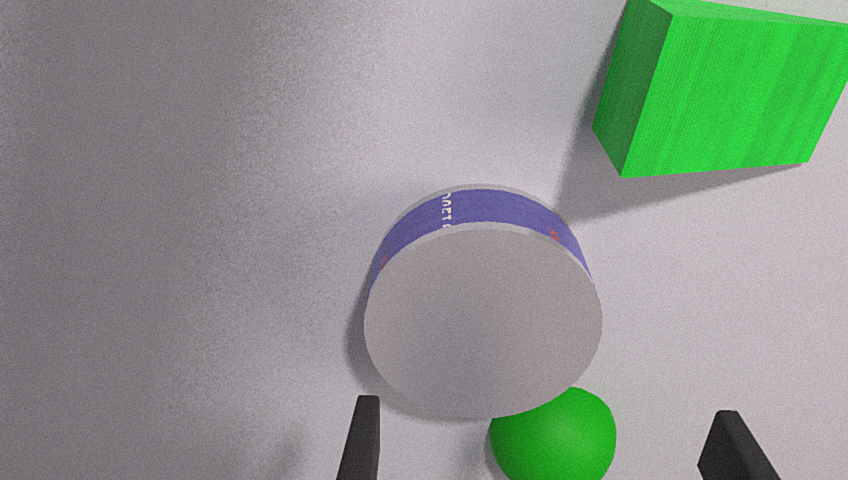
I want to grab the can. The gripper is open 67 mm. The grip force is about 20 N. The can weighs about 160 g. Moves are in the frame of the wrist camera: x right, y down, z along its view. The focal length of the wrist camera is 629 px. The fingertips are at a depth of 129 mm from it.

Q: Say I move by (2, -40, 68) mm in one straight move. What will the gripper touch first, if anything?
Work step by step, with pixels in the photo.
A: Path of the gripper's tip: (542, 432) to (508, 240)
Height above the table: 121 mm to 42 mm
Nothing is in the way.
Answer: Nothing

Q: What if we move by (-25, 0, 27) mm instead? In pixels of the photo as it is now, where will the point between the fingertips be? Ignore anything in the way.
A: (423, 399)

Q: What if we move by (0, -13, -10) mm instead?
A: (553, 382)

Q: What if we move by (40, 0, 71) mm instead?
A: (626, 364)

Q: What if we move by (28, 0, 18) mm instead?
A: (649, 409)

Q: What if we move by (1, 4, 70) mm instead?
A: (503, 376)

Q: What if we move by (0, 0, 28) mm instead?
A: (521, 398)
